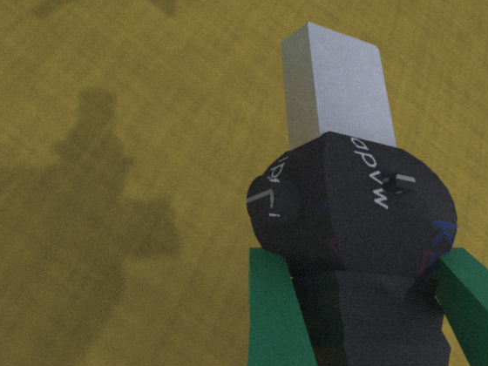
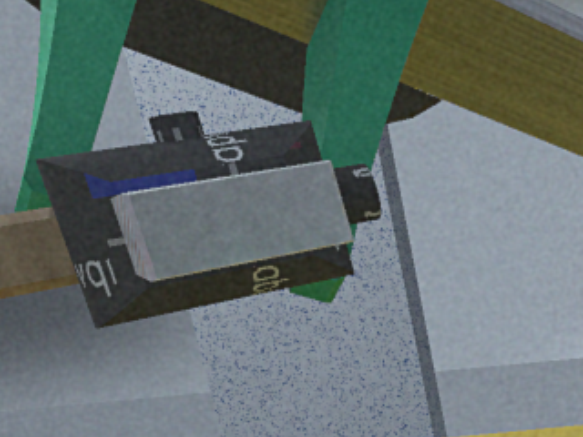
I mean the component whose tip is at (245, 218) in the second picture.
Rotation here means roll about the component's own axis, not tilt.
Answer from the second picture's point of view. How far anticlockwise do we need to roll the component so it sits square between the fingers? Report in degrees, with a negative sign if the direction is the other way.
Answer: -31
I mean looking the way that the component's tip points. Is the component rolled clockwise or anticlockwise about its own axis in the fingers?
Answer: Clockwise
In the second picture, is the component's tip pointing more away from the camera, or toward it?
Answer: Toward
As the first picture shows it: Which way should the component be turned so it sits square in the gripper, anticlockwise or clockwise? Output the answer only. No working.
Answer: Anticlockwise
